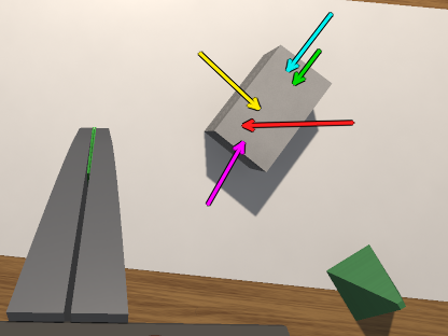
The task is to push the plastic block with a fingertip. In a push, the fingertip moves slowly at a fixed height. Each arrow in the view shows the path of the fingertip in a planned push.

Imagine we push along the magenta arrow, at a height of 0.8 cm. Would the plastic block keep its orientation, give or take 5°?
Yes.

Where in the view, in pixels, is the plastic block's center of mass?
[264, 108]

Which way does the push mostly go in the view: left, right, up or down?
up

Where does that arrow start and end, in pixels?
From [208, 203] to [242, 143]
